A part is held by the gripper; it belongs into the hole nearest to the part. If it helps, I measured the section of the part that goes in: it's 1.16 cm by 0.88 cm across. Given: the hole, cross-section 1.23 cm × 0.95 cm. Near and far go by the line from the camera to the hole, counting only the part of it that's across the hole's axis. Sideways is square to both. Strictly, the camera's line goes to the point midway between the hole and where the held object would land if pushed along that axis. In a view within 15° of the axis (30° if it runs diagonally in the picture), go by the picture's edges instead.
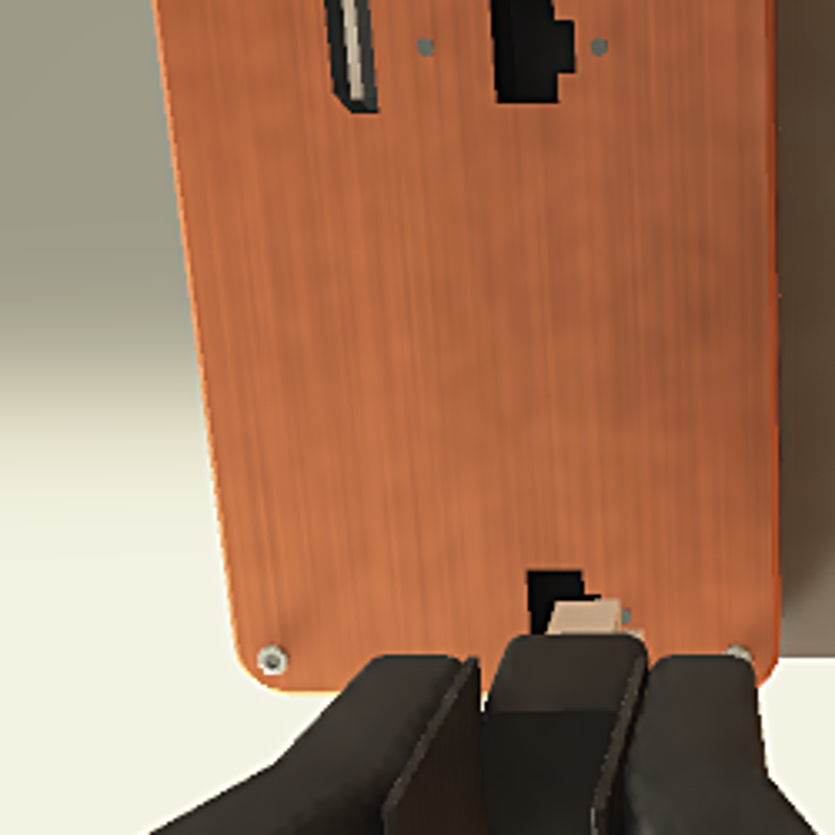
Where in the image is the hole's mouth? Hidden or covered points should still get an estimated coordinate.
[557, 616]
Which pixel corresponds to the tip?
[591, 651]
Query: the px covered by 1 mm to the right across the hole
7.8
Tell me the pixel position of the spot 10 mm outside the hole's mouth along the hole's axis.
[545, 640]
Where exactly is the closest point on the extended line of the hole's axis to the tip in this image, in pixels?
[505, 729]
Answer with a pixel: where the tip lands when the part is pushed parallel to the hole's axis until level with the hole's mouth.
[630, 549]
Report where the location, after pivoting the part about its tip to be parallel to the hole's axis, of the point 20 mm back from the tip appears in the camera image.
[566, 718]
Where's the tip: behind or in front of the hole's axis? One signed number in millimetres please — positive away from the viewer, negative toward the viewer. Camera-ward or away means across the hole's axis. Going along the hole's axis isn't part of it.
-12.2
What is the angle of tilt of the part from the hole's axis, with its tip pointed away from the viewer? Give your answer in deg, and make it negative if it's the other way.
1
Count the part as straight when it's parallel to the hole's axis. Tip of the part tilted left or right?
Left
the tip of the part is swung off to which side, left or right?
left
